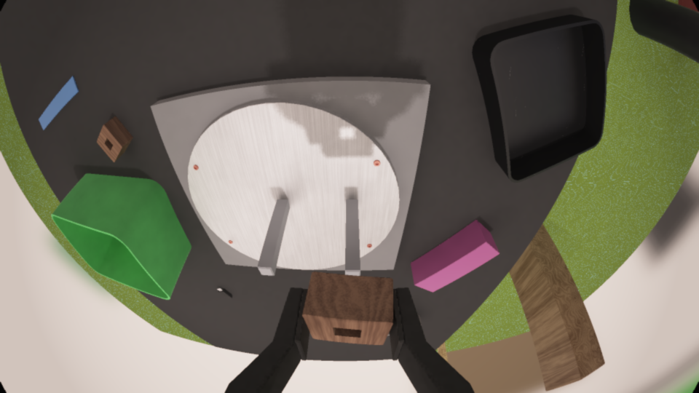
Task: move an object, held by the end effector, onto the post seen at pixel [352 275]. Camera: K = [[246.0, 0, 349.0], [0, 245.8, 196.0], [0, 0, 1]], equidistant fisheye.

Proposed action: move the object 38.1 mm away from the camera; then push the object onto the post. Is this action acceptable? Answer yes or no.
No. Swing the object's back end 6° right, pivoting on its leading end. Then make that move, and push it straight on.

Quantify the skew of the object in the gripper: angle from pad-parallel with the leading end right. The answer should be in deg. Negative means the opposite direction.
6
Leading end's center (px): [351, 293]
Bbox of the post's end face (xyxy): [346, 271, 359, 278]
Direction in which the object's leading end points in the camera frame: [0.10, -0.65, 0.75]
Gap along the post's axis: 31.5 mm
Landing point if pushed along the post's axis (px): [351, 236]
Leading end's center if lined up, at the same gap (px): [353, 322]
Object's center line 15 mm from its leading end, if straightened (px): [352, 326]
